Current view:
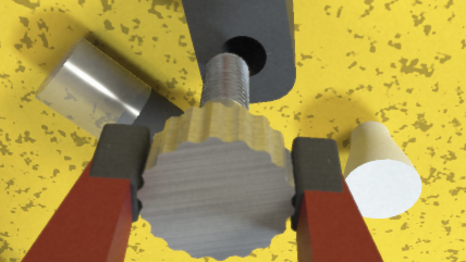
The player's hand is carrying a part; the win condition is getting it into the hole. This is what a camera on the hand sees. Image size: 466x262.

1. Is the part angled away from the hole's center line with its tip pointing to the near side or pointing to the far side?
Far side
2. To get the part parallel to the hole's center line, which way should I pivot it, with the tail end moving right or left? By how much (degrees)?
Left, 2 degrees
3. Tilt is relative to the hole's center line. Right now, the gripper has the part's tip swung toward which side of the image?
Left
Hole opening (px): (242, 57)
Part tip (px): (226, 72)
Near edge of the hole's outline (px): (246, 36)
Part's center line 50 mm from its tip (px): (217, 189)
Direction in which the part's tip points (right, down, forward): [-0.04, -0.49, 0.87]
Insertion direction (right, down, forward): [0.01, -0.55, 0.83]
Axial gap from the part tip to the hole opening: 8 mm
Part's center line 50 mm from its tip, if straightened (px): (205, 203)
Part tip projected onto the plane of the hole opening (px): (229, 57)
